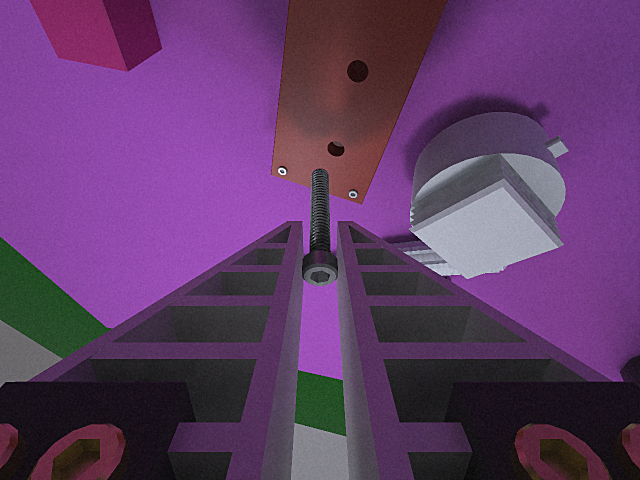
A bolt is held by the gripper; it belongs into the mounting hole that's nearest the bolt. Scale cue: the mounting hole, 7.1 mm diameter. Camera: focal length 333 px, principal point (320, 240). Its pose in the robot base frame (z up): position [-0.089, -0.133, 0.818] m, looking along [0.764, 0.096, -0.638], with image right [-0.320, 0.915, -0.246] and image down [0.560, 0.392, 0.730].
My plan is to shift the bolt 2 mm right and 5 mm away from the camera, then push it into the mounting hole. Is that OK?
No. Swing the bolt's tail end 13° left and 6° away from the camera, pivoting on its tip. Then make that move, and push it straight in.
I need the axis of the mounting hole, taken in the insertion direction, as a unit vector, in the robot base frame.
[0.00, 0.00, -1.00]
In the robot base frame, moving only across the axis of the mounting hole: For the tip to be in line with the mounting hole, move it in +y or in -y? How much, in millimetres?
+y, 2 mm
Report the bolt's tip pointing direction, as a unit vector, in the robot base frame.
[0.11, -0.22, -0.97]
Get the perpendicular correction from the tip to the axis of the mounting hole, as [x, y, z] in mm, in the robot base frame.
[5.4, 2.1, 0.0]
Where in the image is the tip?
(320, 175)
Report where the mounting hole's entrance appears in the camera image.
(335, 149)
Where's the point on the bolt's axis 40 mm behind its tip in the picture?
(320, 268)
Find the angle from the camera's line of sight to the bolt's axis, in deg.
36°
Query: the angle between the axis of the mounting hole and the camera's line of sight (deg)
35°
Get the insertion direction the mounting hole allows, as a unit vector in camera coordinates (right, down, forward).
[0.25, -0.73, 0.64]
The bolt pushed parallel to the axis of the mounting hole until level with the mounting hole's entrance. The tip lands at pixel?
(335, 136)
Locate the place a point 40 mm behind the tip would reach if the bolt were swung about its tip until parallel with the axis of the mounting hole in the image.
(282, 267)
